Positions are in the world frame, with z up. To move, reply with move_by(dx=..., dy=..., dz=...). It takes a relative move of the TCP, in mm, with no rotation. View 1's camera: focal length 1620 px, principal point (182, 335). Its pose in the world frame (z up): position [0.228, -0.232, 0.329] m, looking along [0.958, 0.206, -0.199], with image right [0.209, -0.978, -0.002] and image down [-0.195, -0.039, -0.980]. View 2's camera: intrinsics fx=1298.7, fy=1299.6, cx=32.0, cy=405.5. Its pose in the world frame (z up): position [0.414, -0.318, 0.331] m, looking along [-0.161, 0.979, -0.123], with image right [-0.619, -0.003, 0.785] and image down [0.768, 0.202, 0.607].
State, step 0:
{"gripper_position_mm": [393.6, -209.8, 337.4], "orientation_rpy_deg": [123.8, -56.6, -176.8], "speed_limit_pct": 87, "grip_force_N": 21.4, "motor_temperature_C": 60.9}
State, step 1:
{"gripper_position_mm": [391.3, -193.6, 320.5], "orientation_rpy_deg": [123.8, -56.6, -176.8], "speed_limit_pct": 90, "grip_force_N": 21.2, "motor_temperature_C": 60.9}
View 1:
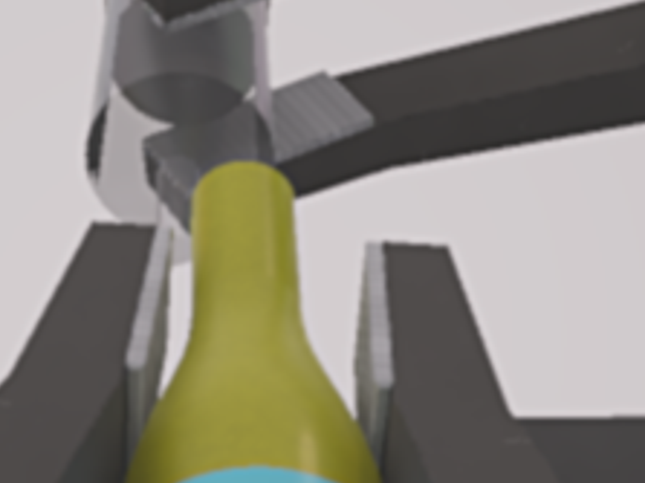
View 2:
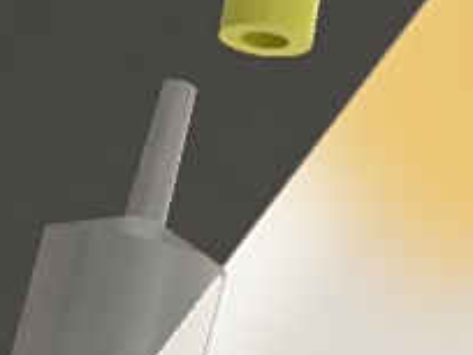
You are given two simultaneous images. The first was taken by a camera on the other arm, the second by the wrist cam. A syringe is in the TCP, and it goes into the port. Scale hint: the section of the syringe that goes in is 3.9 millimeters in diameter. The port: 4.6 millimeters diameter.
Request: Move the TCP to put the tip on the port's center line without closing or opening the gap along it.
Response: move_by(dx=-2.2, dy=-6.2, dz=6.3)
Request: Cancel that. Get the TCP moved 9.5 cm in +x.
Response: move_by(dx=95.0, dy=0.0, dz=0.0)
